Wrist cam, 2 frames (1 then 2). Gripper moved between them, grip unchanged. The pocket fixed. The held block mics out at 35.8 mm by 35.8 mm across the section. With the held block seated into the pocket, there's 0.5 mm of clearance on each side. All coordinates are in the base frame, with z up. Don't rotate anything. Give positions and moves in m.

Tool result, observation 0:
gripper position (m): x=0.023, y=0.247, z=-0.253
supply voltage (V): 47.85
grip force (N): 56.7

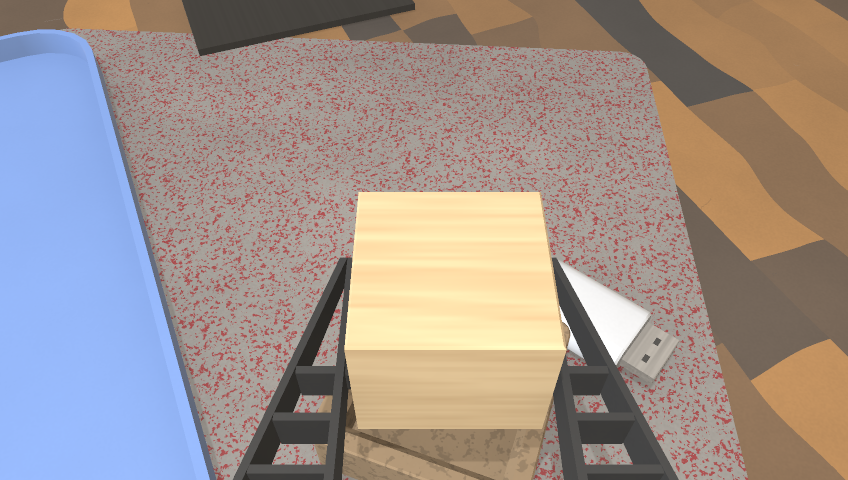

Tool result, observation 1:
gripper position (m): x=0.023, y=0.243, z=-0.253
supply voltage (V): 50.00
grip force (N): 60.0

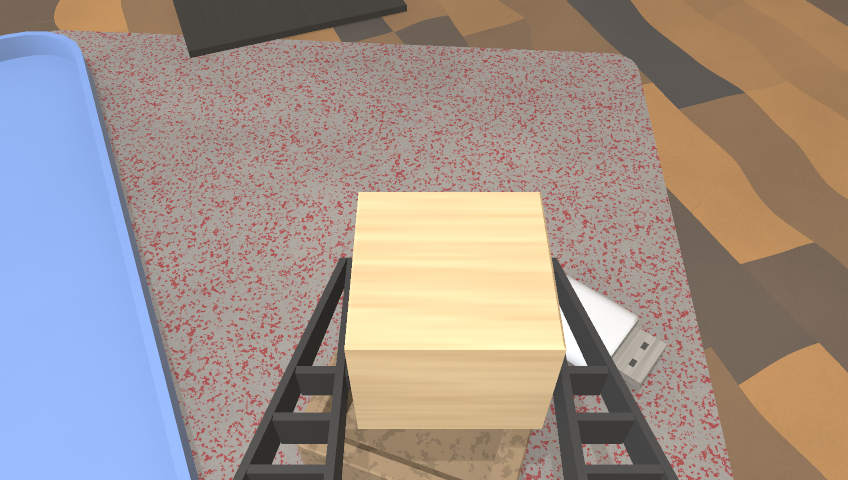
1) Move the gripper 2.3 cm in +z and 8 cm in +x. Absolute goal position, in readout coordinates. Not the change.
x=0.103, y=0.243, z=-0.230
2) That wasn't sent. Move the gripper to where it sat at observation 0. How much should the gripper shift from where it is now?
x=0.000, y=0.004, z=0.000
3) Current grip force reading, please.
60.0 N
